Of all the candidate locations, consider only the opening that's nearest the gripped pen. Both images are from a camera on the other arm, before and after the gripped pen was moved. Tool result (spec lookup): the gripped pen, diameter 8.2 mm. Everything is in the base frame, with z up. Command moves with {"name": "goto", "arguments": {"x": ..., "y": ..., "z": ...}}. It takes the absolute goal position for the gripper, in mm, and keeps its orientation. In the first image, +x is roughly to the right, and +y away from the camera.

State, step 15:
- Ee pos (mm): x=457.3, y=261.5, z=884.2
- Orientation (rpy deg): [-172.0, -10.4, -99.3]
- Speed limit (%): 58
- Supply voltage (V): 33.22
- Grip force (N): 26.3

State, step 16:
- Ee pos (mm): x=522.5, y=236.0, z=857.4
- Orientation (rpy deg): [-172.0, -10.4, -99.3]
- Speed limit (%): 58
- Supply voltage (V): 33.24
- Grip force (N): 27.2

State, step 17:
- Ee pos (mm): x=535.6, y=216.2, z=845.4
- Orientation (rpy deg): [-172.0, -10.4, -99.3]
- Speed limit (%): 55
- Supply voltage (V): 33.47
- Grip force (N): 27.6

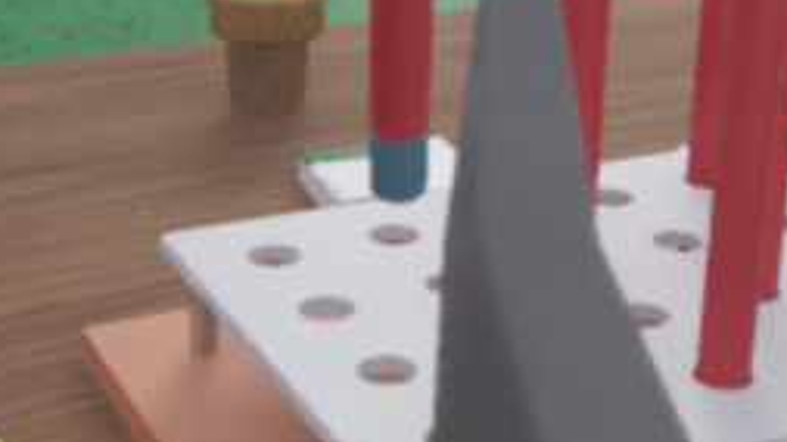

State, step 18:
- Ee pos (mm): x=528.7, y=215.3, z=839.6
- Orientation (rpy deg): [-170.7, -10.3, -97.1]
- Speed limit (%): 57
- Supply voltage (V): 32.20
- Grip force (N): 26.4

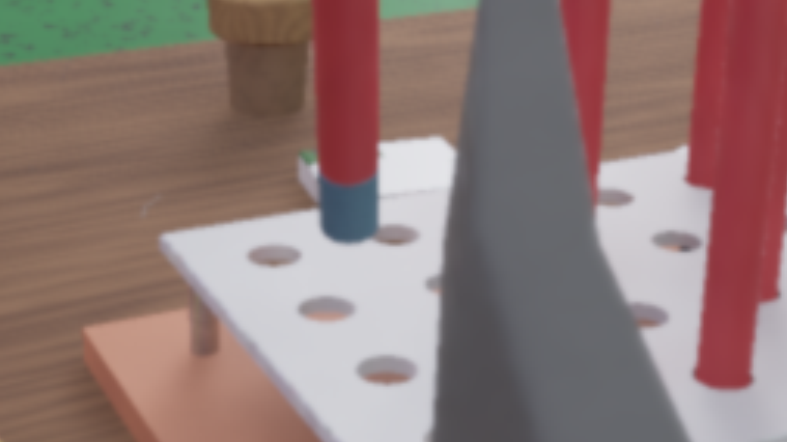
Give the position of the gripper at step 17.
x=535.6, y=216.2, z=845.4
